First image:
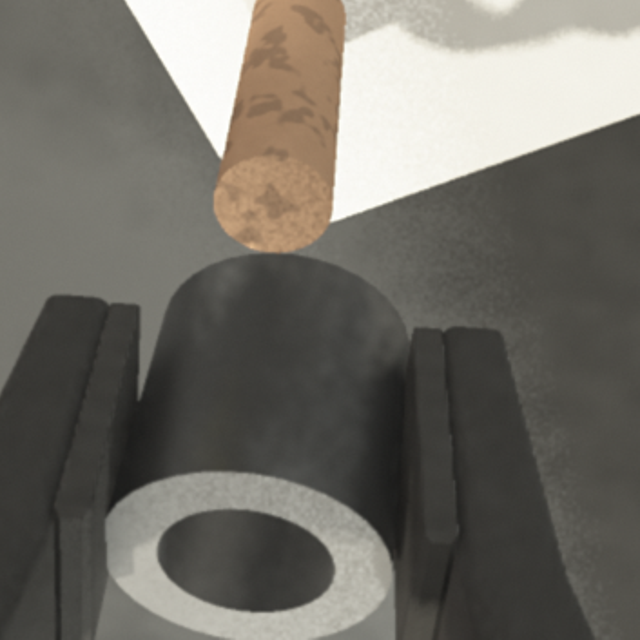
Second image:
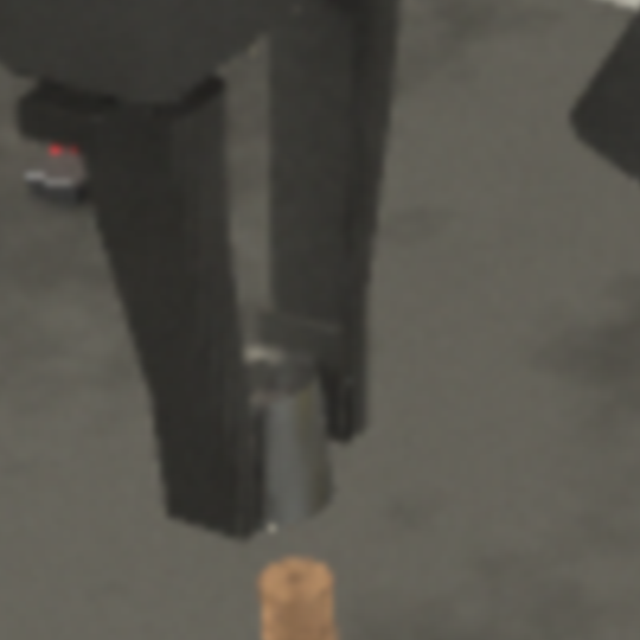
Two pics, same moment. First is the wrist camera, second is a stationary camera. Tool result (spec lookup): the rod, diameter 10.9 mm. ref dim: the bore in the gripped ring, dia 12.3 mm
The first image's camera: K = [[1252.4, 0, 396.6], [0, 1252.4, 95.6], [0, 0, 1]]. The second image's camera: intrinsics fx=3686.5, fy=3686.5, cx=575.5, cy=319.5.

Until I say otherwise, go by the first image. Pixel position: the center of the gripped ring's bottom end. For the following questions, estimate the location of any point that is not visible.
(286, 339)
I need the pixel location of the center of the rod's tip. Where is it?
(273, 205)
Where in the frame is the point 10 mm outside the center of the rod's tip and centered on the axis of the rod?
(263, 275)
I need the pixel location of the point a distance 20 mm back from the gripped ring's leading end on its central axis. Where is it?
(246, 559)
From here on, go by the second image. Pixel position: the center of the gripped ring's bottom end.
(267, 500)
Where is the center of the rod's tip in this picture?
(295, 579)
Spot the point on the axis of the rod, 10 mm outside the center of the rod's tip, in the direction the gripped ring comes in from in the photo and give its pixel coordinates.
(291, 524)
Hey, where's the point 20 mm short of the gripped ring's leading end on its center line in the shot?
(250, 379)
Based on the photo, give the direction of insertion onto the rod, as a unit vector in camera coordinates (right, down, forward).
[0.02, 0.86, 0.51]
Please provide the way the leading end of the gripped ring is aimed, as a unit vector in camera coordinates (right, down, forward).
[0.09, 0.90, 0.42]
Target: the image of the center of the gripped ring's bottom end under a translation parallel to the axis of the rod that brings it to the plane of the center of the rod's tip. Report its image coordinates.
(274, 584)
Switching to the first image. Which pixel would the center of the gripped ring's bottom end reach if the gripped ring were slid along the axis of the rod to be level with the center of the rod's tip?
(298, 226)
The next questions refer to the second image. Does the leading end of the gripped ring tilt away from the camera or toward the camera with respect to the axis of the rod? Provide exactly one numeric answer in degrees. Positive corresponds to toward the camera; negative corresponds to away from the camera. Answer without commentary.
6.4
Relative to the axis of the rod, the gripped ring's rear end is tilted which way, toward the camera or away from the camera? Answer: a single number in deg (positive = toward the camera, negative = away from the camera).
-6.4
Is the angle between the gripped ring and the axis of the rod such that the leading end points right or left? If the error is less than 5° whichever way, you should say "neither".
neither
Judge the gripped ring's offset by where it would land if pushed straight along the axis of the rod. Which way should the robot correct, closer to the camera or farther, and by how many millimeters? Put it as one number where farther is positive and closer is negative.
+1 mm
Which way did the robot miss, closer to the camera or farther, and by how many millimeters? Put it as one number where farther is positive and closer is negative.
-1 mm
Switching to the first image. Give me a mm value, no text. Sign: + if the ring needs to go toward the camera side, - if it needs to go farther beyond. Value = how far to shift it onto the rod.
2
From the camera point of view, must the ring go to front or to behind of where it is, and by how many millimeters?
To front, 2 mm
